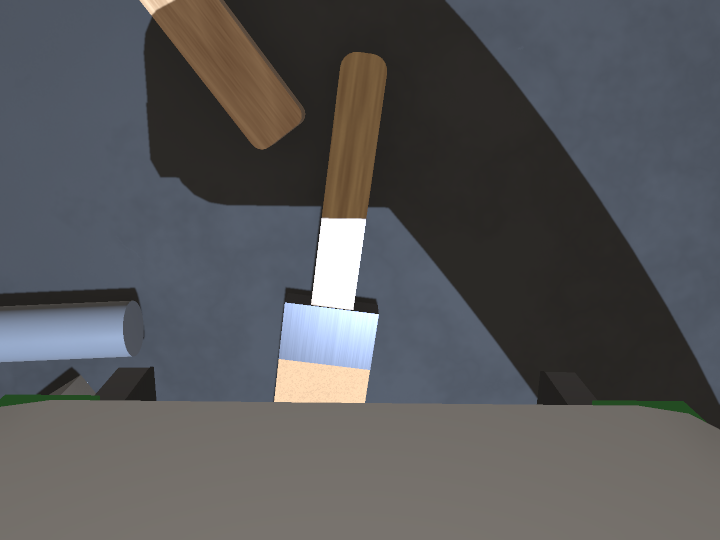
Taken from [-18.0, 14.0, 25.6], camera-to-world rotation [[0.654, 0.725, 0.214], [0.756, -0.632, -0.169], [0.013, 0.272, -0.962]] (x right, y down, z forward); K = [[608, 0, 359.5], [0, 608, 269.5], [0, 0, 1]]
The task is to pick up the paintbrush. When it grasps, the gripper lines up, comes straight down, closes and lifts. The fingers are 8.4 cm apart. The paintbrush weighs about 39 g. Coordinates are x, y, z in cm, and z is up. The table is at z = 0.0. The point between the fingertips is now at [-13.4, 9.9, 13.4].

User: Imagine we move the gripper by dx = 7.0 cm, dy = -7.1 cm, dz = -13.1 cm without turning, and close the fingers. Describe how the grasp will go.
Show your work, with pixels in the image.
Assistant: Open fingertips: [243, 451] and [422, 452]
Their height above the table: 0.3 cm
Way in: clear.
The fingers overlap it by 0.9 cm from their tips.
They only catch its edge, so the first finger pushes it aside.
Answer: A finger catches its edge, and pushes it aside.
